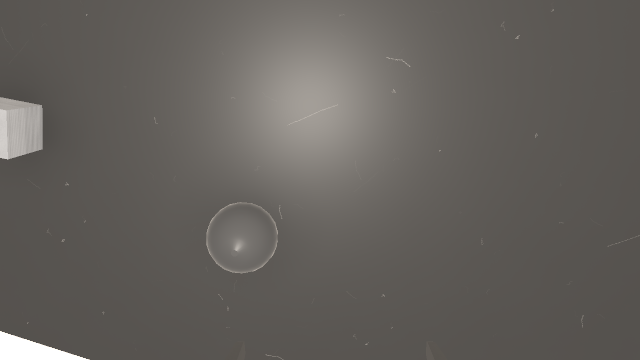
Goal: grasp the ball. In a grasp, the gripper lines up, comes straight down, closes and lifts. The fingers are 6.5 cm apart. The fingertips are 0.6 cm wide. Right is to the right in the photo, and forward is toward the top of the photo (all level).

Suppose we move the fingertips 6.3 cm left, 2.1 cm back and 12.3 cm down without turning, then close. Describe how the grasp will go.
It's held firmly, and lifts cleanly.

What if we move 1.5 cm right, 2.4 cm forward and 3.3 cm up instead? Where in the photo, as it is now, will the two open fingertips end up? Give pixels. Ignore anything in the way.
(269, 357) and (520, 358)

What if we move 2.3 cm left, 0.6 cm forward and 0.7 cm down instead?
(187, 319) and (359, 319)
